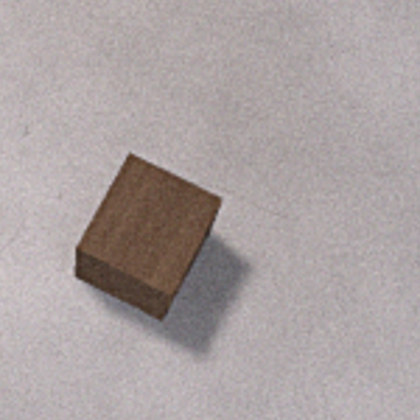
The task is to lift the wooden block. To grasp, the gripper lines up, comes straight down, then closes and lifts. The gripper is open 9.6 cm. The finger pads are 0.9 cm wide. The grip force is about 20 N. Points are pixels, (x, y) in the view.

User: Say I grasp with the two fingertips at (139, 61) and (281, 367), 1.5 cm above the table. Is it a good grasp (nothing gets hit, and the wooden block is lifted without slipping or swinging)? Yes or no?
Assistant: No
